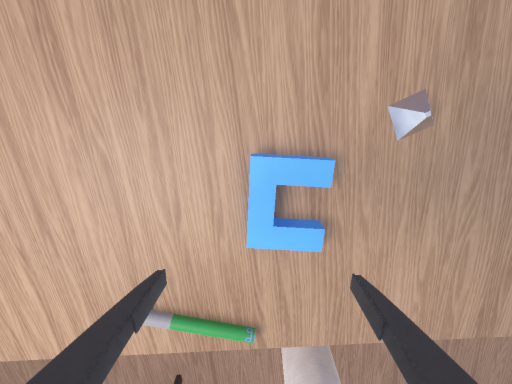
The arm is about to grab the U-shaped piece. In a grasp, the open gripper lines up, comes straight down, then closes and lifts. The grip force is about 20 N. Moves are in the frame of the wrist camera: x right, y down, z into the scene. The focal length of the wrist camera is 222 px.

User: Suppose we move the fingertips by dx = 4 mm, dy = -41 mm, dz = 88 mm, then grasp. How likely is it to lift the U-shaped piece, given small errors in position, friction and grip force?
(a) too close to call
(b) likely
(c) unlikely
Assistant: b
